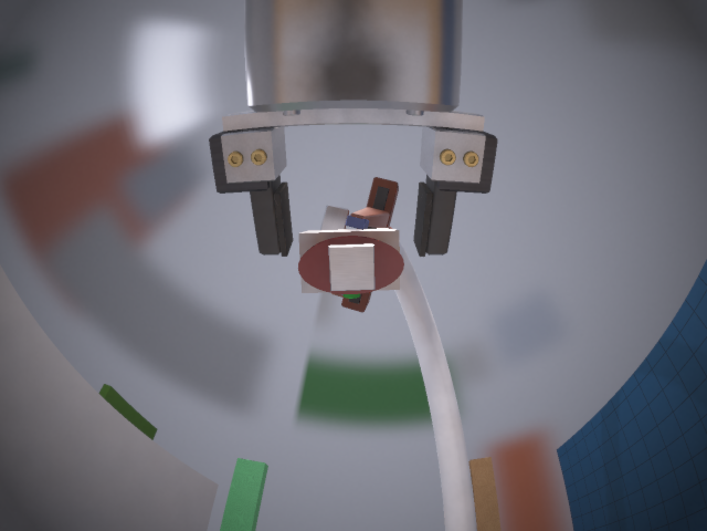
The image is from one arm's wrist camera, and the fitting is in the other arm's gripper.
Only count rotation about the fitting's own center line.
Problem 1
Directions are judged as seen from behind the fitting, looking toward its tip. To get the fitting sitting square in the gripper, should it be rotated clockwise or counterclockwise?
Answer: Counterclockwise
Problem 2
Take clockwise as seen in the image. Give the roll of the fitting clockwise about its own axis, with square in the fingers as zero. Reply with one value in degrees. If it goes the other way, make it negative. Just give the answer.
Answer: -16
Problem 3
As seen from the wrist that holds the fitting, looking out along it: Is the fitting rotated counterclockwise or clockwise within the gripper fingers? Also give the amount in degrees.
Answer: Clockwise, 16°
